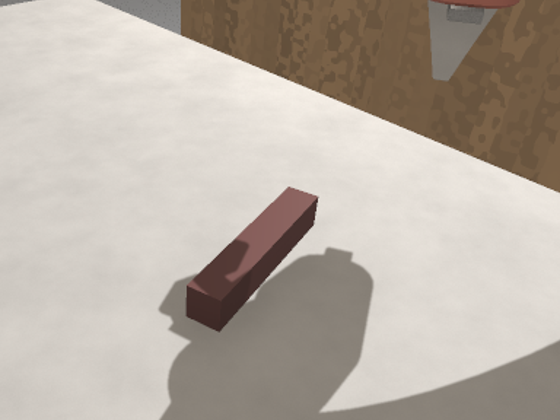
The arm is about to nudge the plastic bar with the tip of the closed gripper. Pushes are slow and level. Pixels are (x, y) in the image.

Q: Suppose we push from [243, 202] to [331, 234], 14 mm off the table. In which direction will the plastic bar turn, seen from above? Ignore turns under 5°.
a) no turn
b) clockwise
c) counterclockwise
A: b
